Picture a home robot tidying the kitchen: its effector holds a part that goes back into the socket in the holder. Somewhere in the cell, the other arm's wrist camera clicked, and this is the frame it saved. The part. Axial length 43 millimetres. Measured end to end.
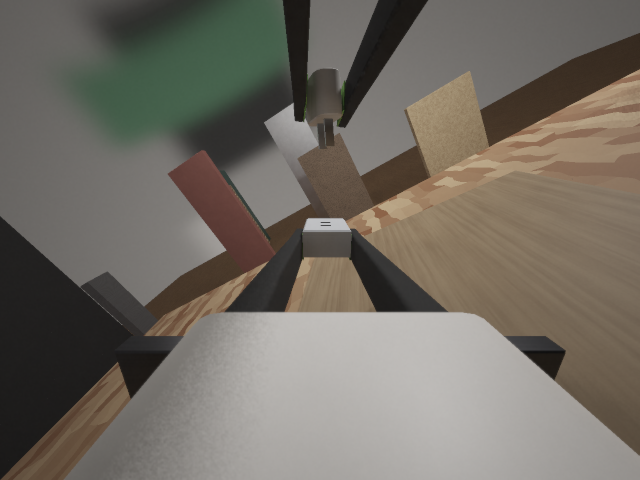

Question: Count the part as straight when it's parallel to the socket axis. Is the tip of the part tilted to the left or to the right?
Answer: The tip is tilted to the right.

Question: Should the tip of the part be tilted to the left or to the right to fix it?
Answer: The tip should be tilted to the left.
